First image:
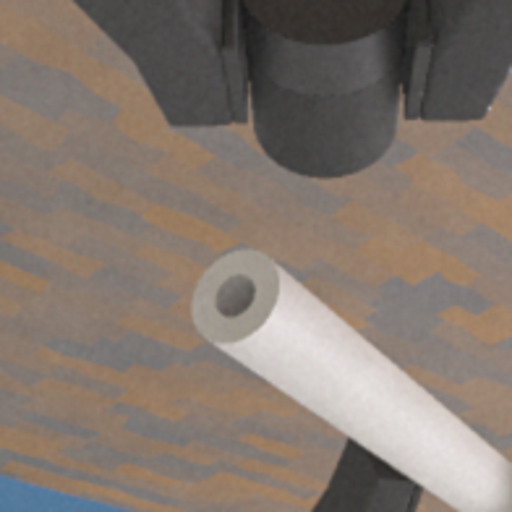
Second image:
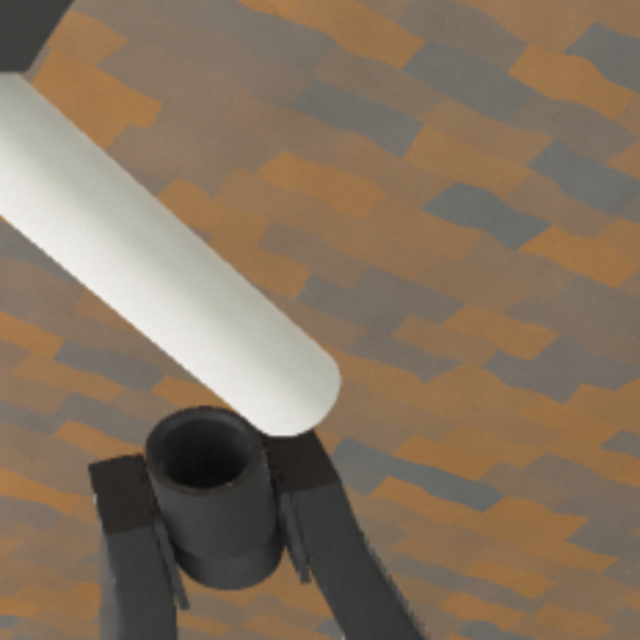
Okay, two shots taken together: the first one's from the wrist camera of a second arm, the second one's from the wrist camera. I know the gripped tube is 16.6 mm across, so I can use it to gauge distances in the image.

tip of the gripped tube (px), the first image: [235, 295]
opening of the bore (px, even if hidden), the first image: [325, 117]
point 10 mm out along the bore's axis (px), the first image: [325, 155]
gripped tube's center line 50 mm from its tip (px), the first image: [365, 395]
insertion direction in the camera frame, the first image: [-0.02, -0.51, -0.86]
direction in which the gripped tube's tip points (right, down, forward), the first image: [-0.47, -0.44, -0.77]
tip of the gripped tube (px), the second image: [292, 391]
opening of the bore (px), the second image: [202, 449]
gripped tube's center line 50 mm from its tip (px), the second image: [99, 224]
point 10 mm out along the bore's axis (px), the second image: [193, 414]
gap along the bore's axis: 27 mm
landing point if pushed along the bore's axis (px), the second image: [312, 494]
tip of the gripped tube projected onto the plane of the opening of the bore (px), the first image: [221, 208]
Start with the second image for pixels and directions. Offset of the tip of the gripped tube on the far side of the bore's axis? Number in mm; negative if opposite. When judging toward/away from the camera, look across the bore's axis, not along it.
-13
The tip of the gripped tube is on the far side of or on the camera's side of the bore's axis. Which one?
camera's side
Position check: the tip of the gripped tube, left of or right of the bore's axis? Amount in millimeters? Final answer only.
right, 17 mm
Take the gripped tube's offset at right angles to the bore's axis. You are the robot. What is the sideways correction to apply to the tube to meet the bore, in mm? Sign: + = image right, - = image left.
-17 mm
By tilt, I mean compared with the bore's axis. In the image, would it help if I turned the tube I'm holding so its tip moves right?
No
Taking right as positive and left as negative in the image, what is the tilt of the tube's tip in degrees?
26°
